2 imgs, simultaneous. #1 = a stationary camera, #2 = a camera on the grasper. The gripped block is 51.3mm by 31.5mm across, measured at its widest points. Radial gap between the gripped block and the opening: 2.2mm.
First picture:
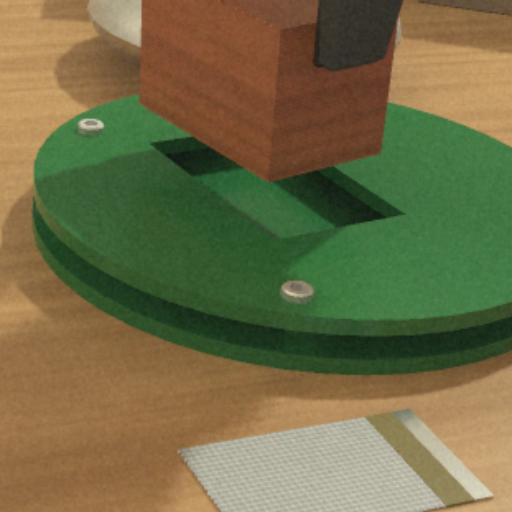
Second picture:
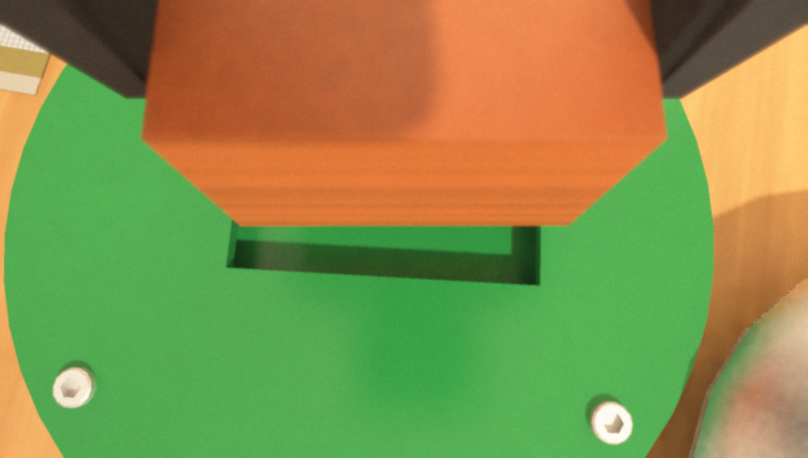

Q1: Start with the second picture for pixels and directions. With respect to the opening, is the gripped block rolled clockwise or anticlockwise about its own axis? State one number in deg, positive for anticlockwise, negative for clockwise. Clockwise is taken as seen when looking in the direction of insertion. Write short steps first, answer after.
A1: Across its bottom, its midline runs from (247, 132) to (560, 132)
Matched to the opening, that would run from (248, 124) to (561, 141)
So it's rolled about 3° anticlockwise
Final answer: 3
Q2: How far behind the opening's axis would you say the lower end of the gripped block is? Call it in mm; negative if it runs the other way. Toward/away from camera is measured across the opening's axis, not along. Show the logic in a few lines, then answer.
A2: The second picture: bottom at (404, 132), opening at (388, 179)
The first picture: bottom at (256, 128), opening at (272, 177)
Let g be the gap along the axis, d the offset away from the second picture's camera, and s the offset to the right in the second picture
s ≈ 3.6 mm
In the second picture it looks 7.0 mm out along the axis: 0.3 g + 0.95 d - 0.06 s = 7.0
In the first picture it looks 10.7 mm out along the axis: 0.92 g - 0.28 d + 0.27 s = 10.7
Solving: g = 11.8 mm, d = 3.9 mm
Final answer: 3.9
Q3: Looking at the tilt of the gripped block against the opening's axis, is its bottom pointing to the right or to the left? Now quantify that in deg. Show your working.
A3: Bottom at (404, 132)
30 mm back along its center line: (403, 17)
If it were straight, that would be at (398, 28)
The difference has a component of 6.6 px to the right
At about 9.11 px/mm, that's 6.6 / 9.11 = 0.7 mm
Its back end leans asin(0.7 / 30) = 1° that way, so its bottom points to the left
Final answer: left, 1°
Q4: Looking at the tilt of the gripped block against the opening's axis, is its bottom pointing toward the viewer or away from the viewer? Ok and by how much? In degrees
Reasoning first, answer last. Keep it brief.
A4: Bottom at (404, 132)
30 mm back along its center line: (403, 17)
If it were straight, that would be at (398, 28)
The difference has a component of 10.2 px away from the viewer
At about 8.2 px/mm, that's 10.2 / 8.2 = 1.2 mm
Its back end leans asin(1.2 / 30) = 2° that way, so its bottom points toward the viewer
Final answer: toward, 2°
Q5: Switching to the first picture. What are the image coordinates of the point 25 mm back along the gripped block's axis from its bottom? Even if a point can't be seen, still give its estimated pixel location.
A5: (264, 21)
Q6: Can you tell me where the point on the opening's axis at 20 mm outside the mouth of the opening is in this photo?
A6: (283, 96)
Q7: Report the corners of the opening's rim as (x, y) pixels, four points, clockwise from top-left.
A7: (148, 143), (270, 124), (405, 214), (274, 239)
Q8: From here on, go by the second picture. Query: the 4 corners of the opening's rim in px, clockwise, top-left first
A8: (249, 81), (541, 95), (540, 285), (225, 267)
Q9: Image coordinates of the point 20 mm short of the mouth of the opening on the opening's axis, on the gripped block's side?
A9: (381, 138)
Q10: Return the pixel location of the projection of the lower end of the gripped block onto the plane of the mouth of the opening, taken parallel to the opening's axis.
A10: (405, 157)
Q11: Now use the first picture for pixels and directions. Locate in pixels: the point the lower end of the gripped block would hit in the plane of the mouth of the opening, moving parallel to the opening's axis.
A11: (250, 175)
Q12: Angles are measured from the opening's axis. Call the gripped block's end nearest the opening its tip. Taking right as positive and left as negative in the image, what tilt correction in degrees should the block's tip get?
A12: -3°
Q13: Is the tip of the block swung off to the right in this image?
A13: Yes.
